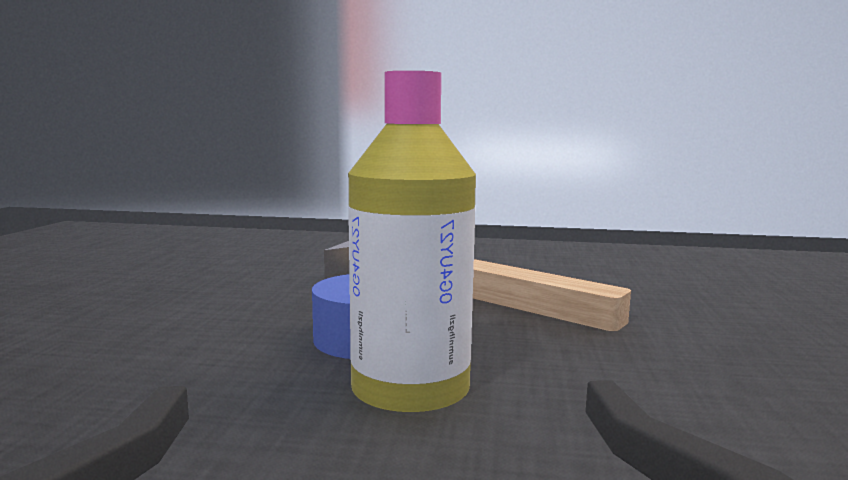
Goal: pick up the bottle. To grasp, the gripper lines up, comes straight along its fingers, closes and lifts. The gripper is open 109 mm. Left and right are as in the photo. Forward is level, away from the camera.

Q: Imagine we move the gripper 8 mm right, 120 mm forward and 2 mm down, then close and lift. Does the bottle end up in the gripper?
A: No
